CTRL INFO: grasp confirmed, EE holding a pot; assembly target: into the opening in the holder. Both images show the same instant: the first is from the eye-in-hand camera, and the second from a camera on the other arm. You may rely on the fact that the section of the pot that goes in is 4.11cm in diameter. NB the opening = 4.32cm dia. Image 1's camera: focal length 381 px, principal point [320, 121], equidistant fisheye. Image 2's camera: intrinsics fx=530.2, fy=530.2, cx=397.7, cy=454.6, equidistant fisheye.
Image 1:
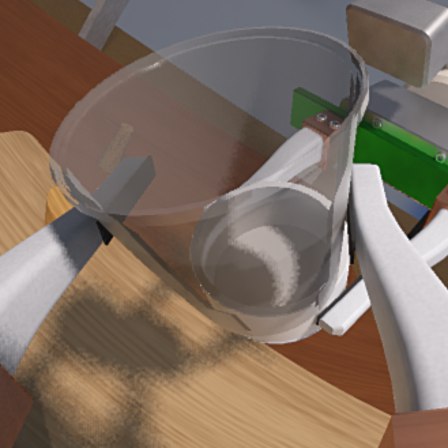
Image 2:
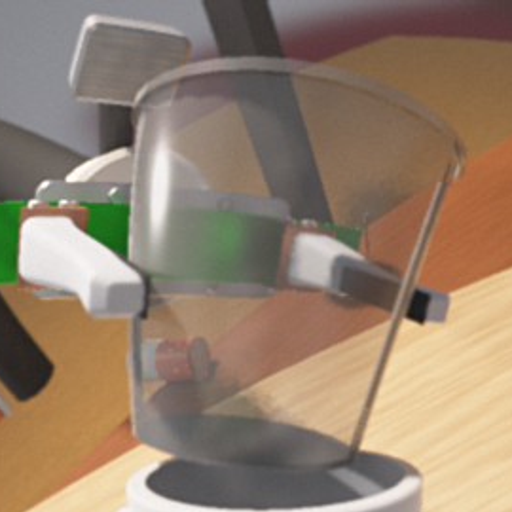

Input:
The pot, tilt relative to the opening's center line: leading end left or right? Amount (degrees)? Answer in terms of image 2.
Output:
left, 8.5°

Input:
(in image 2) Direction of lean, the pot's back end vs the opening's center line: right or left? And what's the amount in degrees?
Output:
right, 8.5°

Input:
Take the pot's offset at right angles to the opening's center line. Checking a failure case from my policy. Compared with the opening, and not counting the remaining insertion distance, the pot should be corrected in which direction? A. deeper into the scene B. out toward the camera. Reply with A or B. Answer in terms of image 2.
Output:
B

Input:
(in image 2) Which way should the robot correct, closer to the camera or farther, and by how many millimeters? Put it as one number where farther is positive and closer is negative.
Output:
-10.2 mm
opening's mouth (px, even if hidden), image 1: [268, 241]
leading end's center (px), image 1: [263, 268]
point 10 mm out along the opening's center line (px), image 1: [265, 222]
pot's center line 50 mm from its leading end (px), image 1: [207, 117]
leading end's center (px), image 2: [245, 440]
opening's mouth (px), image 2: [274, 471]
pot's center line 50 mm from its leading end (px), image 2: [291, 168]
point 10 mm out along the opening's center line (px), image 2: [273, 410]
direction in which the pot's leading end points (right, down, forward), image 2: [-0.17, 0.97, 0.19]
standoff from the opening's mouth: 3.5 mm
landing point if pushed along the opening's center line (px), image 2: [246, 459]
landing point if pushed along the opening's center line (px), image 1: [265, 274]
